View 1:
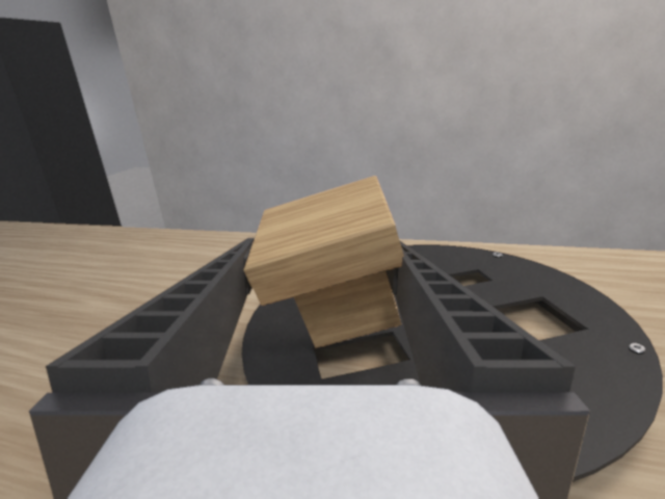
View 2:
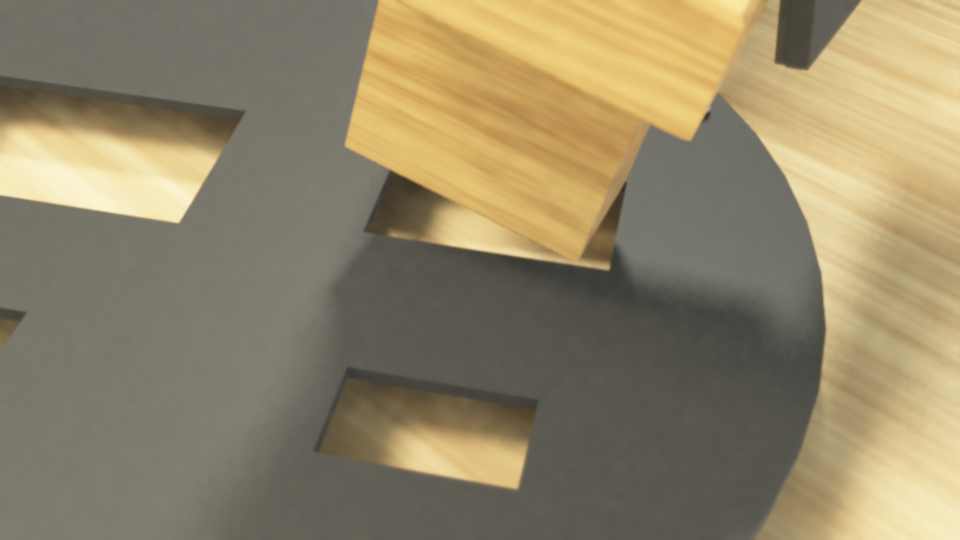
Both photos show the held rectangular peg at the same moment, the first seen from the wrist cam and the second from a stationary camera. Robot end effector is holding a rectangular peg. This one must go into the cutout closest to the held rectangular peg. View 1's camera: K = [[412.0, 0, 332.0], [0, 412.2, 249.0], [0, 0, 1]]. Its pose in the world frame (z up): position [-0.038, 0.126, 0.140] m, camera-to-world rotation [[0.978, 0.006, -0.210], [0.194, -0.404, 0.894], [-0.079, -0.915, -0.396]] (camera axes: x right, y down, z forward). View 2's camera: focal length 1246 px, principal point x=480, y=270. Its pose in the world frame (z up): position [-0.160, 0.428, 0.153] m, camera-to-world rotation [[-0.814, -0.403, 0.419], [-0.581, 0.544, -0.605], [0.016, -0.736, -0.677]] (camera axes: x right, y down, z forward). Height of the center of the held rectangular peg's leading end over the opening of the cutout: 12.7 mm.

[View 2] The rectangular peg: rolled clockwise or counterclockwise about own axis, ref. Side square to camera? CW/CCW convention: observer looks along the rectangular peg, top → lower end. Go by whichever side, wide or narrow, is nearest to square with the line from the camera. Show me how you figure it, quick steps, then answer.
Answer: Across its lower end, its midline runs from x=382, y=120 to x=591, y=224
Square to the camera, that would run from x=373, y=133 to x=597, y=210
So it's rolled about 12° clockwise
So: clockwise

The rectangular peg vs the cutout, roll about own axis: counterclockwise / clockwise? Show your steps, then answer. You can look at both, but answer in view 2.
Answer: Across its lower end, its midline runs from x=382, y=120 to x=591, y=224
Matched to the cutout, that would run from x=373, y=133 to x=597, y=210
So it's rolled about 12° clockwise
So: clockwise

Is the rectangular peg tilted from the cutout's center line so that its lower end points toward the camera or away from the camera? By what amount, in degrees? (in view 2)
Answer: away, 1°

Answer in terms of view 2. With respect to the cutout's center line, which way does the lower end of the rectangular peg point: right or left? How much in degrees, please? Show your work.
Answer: Lower end at x=485, y=171
30 mm back along its center line: x=537, y=21
If it were straight, that would be at x=489, y=12
The difference has a component of 47.8 px right
At about 6.73 px/mm, that's 47.8 / 6.73 = 7.1 mm
Its top leans asin(7.1 / 30) = 14° that way, so its lower end points left
So: left, 14°

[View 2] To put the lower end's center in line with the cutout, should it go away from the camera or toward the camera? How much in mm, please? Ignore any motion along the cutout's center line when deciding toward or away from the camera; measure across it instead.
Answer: away, 6.6 mm

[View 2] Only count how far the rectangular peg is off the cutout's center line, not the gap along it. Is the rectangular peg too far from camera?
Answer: No

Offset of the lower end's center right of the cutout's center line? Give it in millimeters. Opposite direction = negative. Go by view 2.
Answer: -2.3

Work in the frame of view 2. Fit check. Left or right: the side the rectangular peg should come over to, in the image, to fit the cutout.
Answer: Right
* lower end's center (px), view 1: x=356, y=322
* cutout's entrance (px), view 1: x=360, y=353
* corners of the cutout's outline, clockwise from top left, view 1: x=312, y=347, x=393, y=331, x=410, y=359, x=321, y=378
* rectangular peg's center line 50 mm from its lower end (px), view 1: x=324, y=234
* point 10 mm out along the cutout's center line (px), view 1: x=358, y=336
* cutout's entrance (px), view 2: x=498, y=206
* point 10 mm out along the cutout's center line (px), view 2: x=499, y=160
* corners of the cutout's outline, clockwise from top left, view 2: x=399, y=148, x=627, y=181, x=609, y=270, x=362, y=231
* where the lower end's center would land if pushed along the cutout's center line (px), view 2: x=484, y=230
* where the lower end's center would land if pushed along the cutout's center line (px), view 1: x=358, y=344
